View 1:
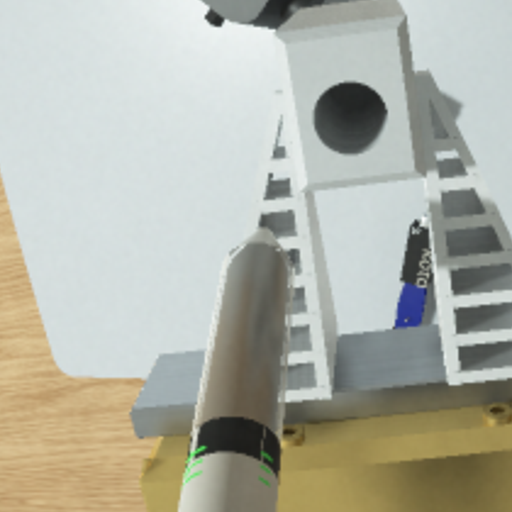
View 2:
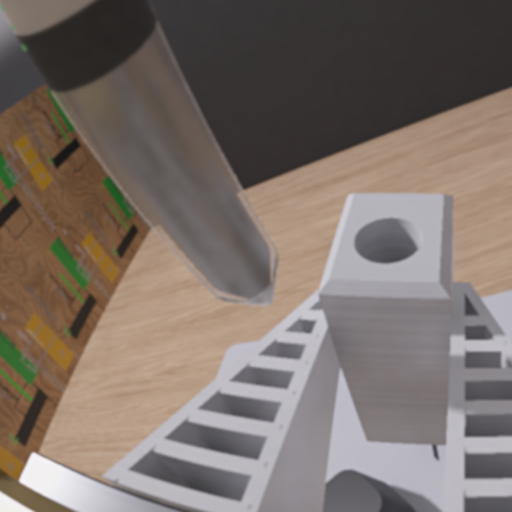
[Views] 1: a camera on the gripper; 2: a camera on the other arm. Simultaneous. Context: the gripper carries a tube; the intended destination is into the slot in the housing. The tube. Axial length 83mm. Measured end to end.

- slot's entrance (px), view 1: (350, 118)
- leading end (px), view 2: (265, 297)
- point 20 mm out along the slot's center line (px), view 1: (346, 150)
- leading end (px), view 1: (263, 234)
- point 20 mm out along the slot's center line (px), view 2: (374, 124)
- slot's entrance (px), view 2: (388, 239)
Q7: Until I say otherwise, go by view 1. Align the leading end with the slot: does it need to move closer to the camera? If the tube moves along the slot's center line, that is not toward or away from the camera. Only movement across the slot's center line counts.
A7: yes
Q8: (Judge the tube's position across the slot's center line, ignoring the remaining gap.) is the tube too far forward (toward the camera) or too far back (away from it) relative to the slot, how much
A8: too far back, 19.6 mm
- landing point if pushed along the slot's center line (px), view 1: (265, 230)
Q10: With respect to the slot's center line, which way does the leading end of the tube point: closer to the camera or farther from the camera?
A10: closer
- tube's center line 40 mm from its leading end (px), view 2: (105, 58)
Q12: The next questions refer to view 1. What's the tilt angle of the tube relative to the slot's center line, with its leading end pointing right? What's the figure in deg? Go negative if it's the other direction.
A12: -6
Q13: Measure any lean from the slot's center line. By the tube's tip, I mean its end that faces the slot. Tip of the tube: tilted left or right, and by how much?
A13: Left by 6°
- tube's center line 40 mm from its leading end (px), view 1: (236, 440)
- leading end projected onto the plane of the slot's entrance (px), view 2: (269, 307)
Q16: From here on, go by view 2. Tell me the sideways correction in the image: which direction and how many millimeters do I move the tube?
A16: Right, 19.3 mm
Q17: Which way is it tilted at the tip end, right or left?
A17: right
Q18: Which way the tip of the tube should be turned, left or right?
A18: It should be turned to the left.
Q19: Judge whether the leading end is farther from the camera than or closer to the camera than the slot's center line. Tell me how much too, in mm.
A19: closer, 8.4 mm
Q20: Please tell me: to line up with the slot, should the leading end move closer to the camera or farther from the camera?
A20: farther
